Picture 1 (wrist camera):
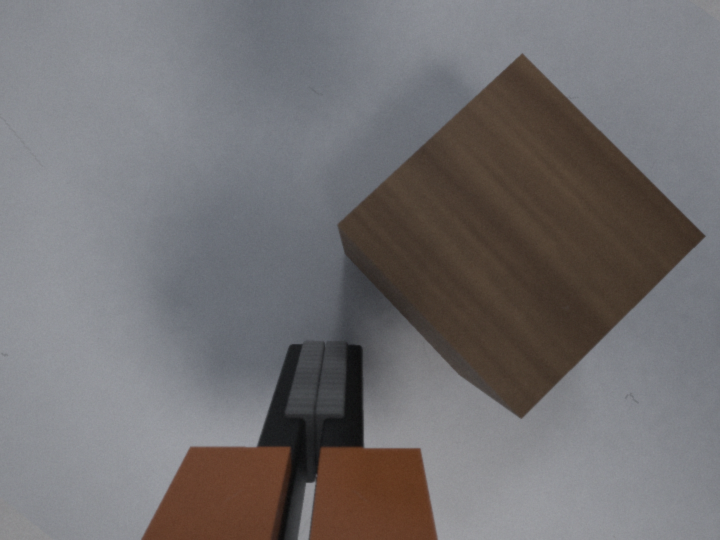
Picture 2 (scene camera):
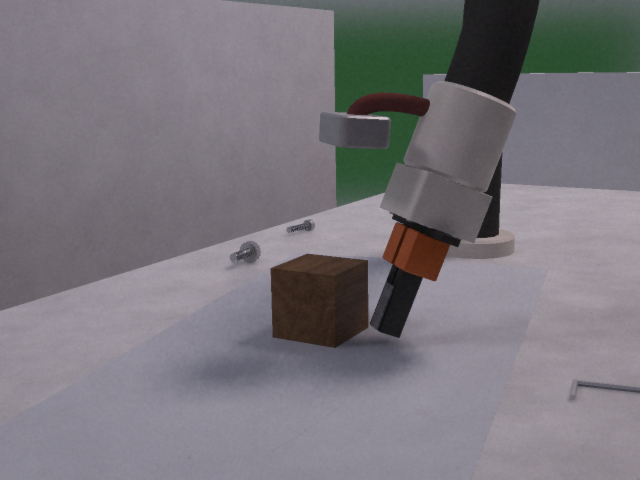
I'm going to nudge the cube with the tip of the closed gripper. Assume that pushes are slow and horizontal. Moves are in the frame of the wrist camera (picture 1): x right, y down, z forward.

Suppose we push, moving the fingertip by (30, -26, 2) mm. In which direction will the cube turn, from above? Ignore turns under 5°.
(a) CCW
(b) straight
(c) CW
b

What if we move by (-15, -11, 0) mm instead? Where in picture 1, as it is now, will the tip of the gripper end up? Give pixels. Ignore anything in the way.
(280, 336)
